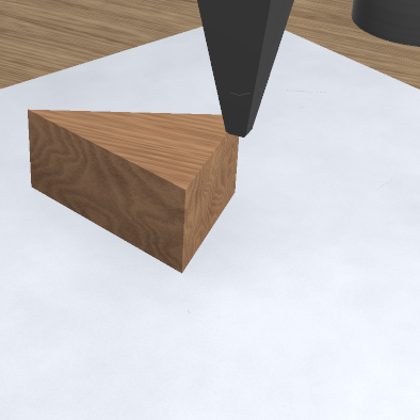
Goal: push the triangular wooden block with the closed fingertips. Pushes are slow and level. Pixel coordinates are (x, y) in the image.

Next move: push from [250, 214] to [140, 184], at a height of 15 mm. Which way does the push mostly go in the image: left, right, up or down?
left

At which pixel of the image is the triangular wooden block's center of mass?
[148, 176]

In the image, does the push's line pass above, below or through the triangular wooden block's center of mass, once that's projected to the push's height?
Through it

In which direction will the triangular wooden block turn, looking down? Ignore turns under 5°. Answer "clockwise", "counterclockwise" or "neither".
neither
